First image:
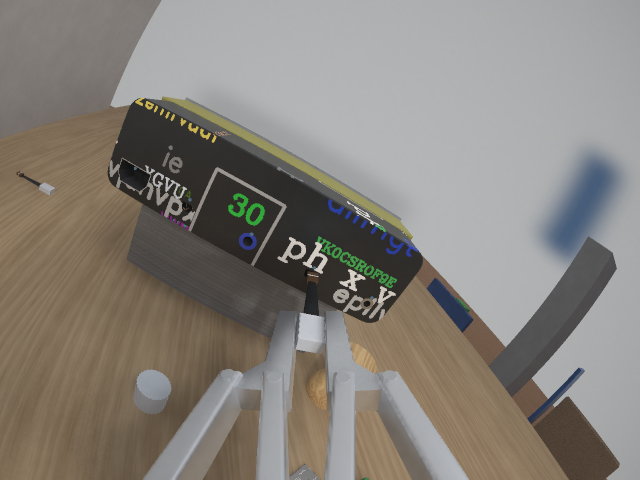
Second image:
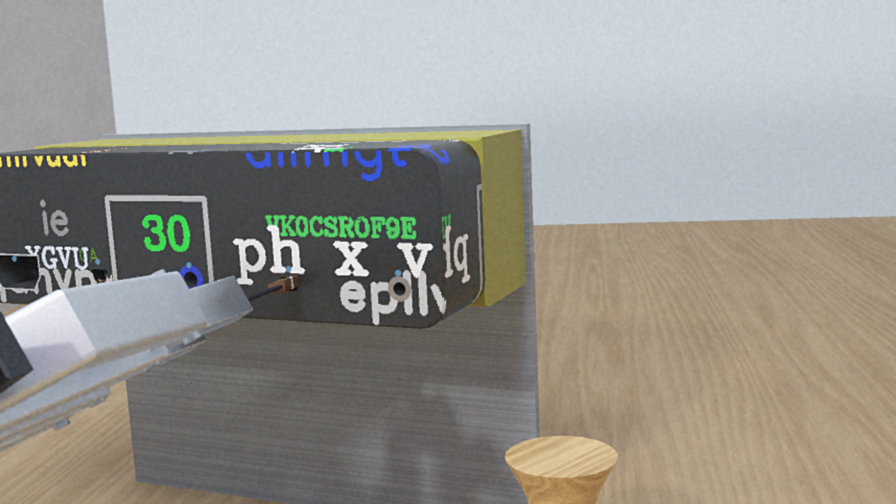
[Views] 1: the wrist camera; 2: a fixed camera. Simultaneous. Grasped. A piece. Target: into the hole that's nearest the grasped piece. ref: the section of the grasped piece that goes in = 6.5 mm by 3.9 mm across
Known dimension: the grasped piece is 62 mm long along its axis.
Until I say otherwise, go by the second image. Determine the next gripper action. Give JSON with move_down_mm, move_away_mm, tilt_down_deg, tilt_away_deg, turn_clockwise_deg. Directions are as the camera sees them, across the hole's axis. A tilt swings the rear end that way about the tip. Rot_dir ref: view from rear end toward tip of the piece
{"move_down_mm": 0.3, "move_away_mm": 1.5, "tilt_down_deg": 0, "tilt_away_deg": 0, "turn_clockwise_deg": 17}

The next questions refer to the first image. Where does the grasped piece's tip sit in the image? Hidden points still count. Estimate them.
[312, 275]

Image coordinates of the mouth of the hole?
[309, 274]

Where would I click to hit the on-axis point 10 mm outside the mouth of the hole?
[309, 282]

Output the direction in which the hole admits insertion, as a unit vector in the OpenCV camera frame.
[0.00, -0.35, 0.94]

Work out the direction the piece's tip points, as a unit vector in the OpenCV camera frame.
[0.00, -0.35, 0.94]

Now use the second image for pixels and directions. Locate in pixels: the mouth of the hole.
[290, 284]

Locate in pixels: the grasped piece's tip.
[292, 282]

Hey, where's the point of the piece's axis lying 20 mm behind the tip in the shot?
[258, 295]

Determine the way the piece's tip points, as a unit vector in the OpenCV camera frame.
[0.39, -0.17, 0.90]

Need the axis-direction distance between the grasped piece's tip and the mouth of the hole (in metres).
0.0007 m

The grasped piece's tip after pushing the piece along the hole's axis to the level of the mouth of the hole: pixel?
[293, 281]

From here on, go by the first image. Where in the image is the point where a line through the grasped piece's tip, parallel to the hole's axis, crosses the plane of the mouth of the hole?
[312, 274]
